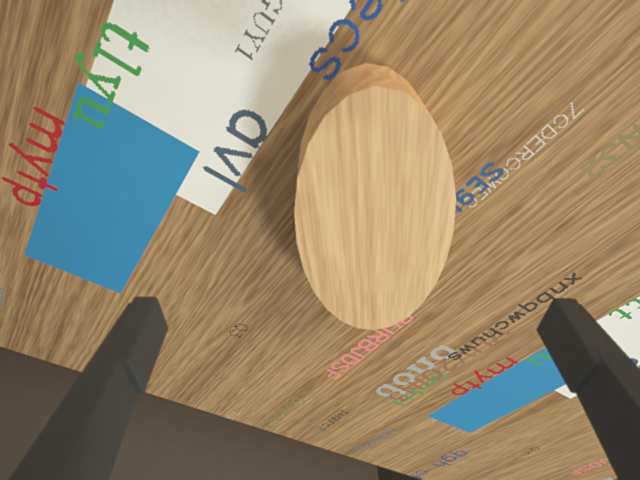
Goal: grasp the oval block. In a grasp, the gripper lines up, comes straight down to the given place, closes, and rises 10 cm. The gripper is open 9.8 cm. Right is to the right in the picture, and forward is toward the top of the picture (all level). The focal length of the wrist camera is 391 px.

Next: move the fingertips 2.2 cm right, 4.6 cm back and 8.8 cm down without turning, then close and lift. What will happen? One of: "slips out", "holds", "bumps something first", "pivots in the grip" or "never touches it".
holds

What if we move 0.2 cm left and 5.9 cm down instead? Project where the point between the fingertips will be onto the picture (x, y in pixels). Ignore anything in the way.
[338, 192]

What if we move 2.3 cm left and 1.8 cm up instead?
[257, 378]
